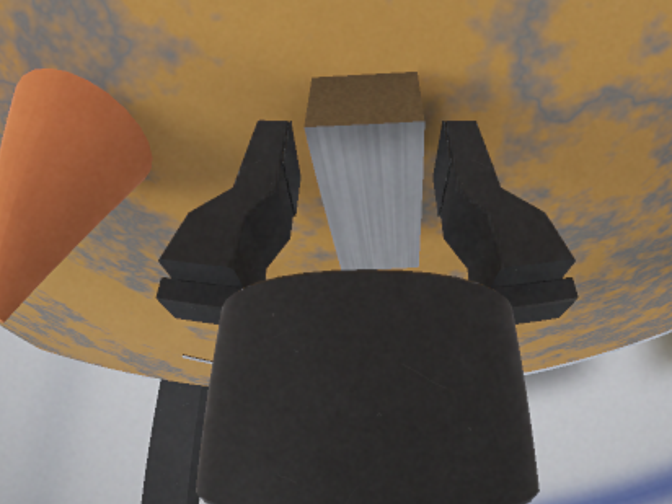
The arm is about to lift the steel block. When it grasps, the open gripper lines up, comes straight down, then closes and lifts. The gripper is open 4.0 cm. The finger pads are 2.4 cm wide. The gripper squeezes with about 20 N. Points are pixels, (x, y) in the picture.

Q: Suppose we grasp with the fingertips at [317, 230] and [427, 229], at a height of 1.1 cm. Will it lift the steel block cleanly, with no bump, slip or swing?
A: Yes
